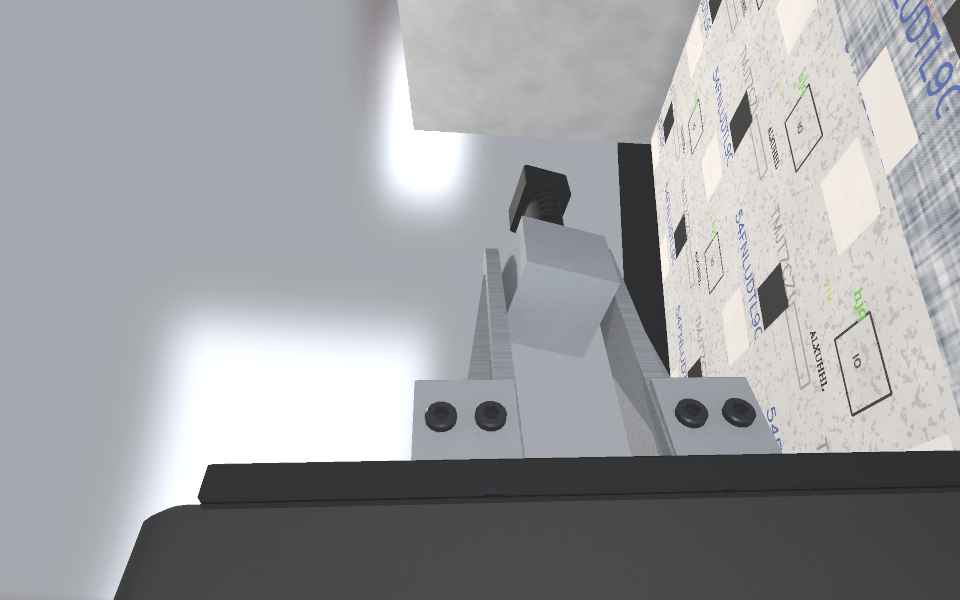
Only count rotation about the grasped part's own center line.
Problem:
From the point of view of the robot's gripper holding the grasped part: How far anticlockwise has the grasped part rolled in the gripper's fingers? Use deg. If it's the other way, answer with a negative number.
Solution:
-13

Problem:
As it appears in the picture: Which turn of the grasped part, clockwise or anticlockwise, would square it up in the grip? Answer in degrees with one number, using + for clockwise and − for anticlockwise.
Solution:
-13

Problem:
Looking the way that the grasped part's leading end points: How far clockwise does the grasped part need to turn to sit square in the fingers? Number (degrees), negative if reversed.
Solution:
-13
